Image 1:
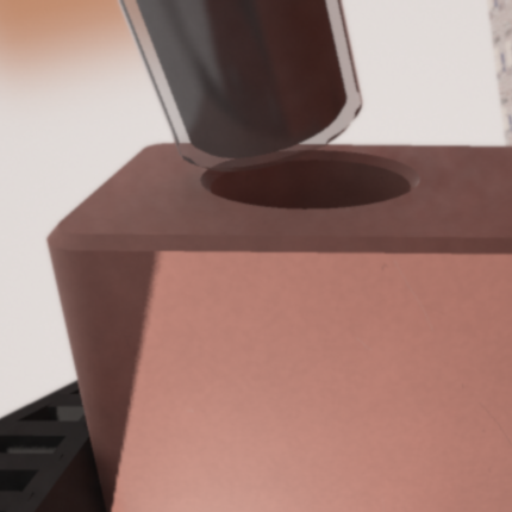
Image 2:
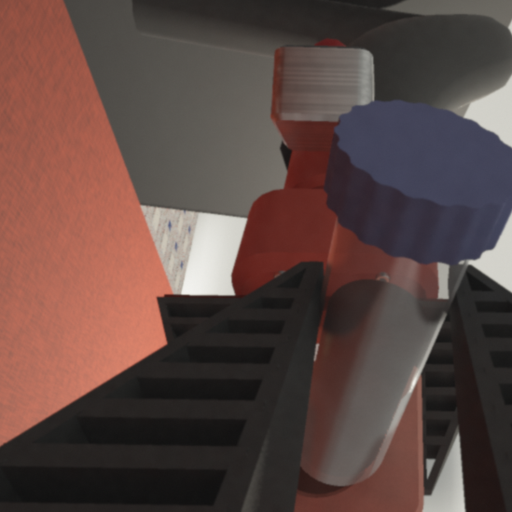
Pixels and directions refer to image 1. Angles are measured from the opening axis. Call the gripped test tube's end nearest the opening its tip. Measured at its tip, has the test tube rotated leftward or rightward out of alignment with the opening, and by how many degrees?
Rightward, 13.5°
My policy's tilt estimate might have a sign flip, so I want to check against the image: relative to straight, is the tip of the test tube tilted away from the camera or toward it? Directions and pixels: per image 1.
The tip is tilted away from the camera.
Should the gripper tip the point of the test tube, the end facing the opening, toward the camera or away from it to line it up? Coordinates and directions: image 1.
Toward the camera
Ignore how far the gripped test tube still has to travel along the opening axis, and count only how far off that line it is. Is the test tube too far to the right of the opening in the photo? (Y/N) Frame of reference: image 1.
N
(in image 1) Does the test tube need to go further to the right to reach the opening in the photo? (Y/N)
Y
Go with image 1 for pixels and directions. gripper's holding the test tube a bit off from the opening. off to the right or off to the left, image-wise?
to the left
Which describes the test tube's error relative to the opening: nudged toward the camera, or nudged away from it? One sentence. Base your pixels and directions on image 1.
It's nudged away from the camera.
